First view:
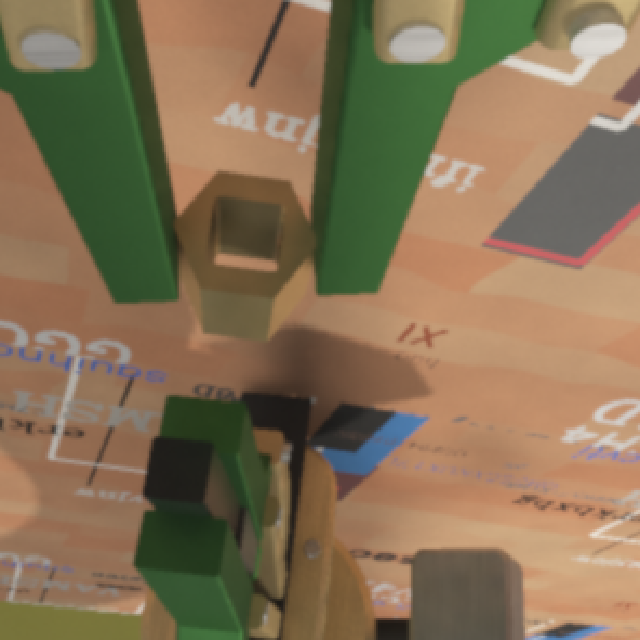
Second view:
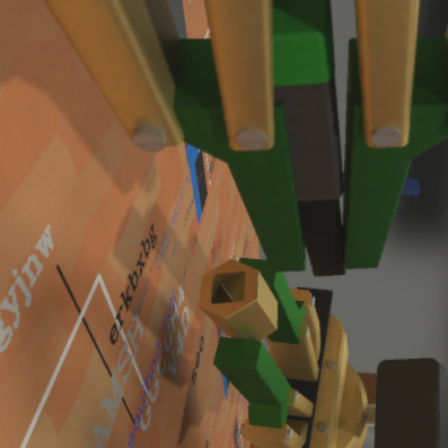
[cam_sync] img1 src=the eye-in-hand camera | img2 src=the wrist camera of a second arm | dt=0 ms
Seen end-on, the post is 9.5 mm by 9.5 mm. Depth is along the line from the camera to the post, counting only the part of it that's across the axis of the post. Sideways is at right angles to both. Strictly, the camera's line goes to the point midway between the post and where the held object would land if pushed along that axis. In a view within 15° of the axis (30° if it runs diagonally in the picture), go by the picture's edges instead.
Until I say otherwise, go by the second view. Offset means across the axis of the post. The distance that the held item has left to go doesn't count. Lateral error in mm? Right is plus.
-29.9 mm
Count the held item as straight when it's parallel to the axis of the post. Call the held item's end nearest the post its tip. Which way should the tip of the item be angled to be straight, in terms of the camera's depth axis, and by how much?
Toward the camera, 8°
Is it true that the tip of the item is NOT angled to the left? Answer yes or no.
no
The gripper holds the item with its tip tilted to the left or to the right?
The tip is tilted to the left.
